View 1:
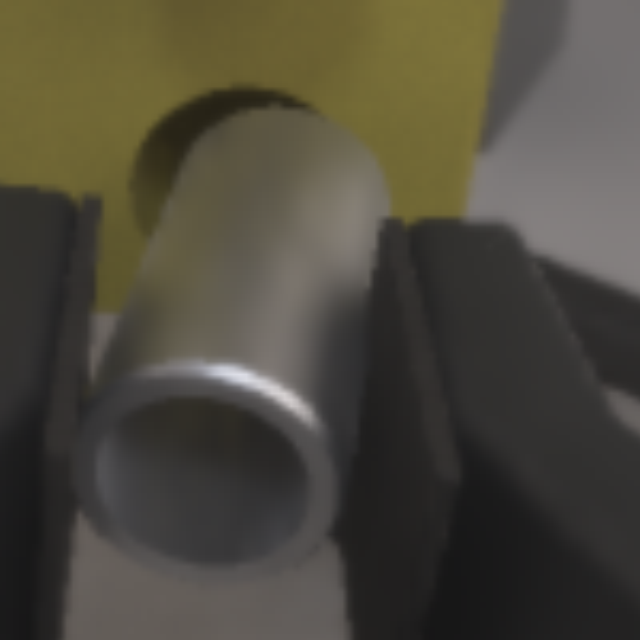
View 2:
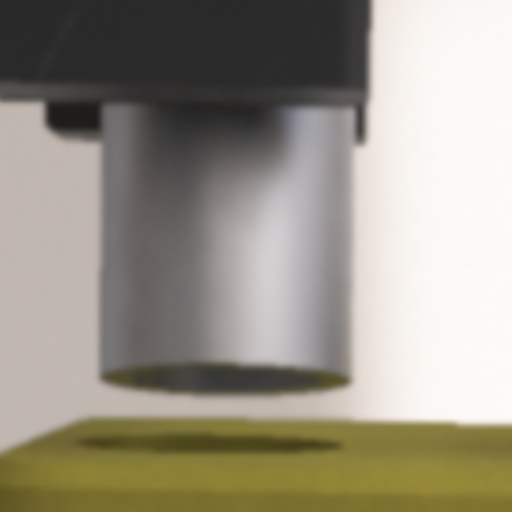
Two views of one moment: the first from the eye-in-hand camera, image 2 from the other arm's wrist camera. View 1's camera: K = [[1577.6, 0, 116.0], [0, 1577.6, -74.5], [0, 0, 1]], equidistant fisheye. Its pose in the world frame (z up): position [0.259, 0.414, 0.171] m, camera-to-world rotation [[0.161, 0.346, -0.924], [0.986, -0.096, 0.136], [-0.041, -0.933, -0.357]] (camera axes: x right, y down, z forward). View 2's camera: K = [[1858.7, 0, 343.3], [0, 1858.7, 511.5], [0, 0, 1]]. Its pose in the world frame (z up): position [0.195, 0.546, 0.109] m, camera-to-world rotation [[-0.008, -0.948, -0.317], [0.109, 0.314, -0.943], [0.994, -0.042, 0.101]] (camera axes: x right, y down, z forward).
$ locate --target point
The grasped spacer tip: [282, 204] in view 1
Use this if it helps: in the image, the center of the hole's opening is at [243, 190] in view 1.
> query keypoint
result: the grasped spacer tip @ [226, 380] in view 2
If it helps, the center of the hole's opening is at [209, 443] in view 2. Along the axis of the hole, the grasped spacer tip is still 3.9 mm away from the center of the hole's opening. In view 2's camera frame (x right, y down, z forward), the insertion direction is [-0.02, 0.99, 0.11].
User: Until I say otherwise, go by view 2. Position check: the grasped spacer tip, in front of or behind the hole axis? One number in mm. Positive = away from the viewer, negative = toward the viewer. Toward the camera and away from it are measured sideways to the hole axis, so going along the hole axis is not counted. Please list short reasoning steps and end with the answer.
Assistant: View 2: tip at [226, 380], hole at [209, 443]
View 1: tip at [282, 204], hole at [243, 190]
Let g be the gap along the axis, d the offset away from view 2's camera, and s the offset to the right in view 2
s ≈ 1.0 mm
In view 2 it looks 3.7 mm out along the axis: 1.0 g + 0.07 d = 3.7
In view 1 it looks 2.7 mm across the axis (right is positive): -1.0 d + 0.08 s = 2.7
Solving: g = 3.9 mm, d = -2.6 mm
So: -2.6

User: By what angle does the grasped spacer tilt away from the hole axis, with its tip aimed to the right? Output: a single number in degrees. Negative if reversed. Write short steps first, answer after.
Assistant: Tip at [226, 380]
10 mm back along its center line: [227, 214]
If it were straight, that would be at [228, 210]
The difference has a component of 0.0 px to the left
At about 16.92 px/mm, that's 0.0 / 16.92 = 0.0 mm
Its back end leans asin(0.0 / 10) = 0° that way
So: 0

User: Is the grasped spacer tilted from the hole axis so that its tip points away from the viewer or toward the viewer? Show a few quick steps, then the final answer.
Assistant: If it were straight, the grasped spacer would be seen about 88° from end-on
It's seen about 98° from end-on
Its back end leans 98 - 88 = 10° away from the viewer, so its tip points toward the viewer
So: Toward

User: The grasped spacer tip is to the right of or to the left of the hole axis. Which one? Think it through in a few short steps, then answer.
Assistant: Tip at [226, 380], hole at [209, 443]
Gap along the axis ≈ 3.9 mm
Pushed straight in, it lands at [225, 446]
Its miss has a component of 16.1 px to the right
Scale that way ≈ 16.63 px/mm
Offset = 16.1 / 16.63 = 1.0 mm
So: Right
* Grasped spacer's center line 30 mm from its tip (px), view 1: [208, 463]
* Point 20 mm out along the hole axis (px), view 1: [250, 342]
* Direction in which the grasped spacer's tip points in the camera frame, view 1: [0.22, -0.31, 0.93]
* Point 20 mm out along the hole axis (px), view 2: [212, 109]
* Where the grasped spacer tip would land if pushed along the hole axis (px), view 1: [279, 179]
